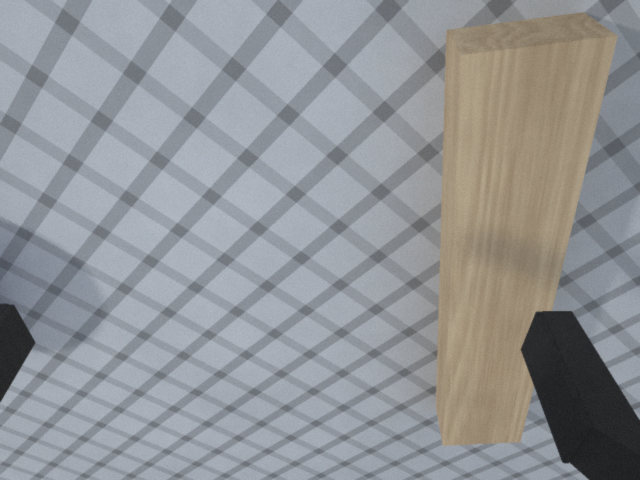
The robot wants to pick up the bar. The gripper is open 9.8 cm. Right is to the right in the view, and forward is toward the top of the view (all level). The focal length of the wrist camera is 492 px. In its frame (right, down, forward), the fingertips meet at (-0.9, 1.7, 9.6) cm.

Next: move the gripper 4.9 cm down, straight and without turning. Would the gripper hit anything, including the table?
No.
